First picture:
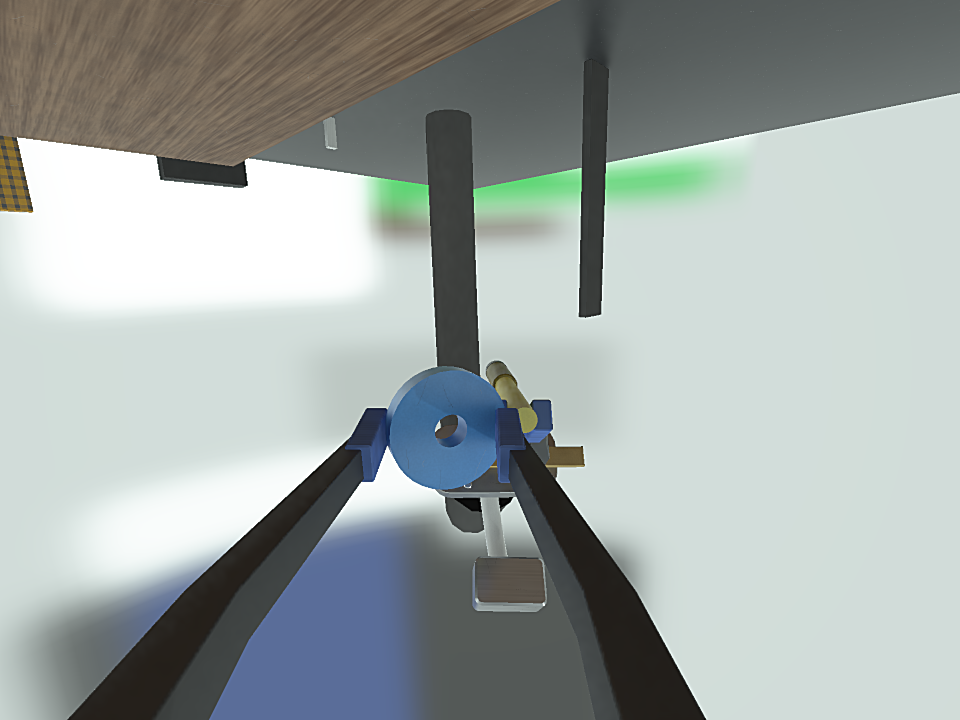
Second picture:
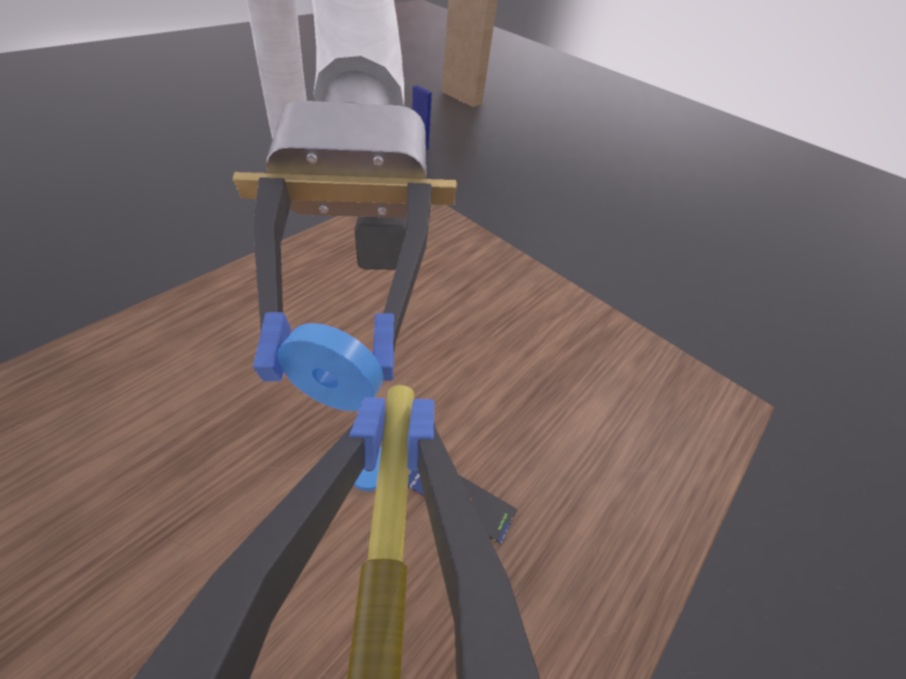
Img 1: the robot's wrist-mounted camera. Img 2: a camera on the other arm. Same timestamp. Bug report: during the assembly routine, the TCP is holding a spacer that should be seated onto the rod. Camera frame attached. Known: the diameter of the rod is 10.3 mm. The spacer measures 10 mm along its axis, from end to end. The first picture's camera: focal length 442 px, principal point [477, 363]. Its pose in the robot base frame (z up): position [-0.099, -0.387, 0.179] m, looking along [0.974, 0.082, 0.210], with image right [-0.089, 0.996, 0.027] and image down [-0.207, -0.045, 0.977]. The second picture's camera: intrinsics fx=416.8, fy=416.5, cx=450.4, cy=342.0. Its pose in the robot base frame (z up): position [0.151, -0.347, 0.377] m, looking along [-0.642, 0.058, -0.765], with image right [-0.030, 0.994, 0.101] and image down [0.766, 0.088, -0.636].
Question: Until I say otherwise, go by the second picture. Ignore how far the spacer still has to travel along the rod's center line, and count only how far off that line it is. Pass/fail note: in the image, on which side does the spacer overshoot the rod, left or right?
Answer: Left
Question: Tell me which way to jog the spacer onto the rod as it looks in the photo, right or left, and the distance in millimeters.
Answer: Right, 30.3 millimeters
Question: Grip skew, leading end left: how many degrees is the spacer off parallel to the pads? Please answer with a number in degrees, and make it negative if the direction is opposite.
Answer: 21
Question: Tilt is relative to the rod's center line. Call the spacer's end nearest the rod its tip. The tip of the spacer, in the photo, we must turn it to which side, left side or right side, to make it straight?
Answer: right
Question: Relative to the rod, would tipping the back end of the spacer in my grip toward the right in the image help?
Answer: No
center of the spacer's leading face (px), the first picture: [443, 423]
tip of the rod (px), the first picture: [524, 420]
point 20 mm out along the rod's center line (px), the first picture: [533, 437]
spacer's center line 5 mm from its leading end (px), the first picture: [447, 427]
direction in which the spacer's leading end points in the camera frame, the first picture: [-0.37, -0.15, 0.92]
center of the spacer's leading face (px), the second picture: [325, 378]
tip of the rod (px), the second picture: [400, 393]
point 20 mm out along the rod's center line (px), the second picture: [404, 354]
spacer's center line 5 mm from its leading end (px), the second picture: [331, 369]
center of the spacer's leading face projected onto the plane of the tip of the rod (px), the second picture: [321, 392]
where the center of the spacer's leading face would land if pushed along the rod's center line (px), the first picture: [443, 418]
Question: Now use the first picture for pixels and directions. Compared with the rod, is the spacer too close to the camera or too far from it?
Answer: Too close
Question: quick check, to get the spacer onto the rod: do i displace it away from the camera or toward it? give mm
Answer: away from the camera, 8.9 mm
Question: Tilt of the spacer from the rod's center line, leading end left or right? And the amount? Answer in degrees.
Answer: 18 degrees left
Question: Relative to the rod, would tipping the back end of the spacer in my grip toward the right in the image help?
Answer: No
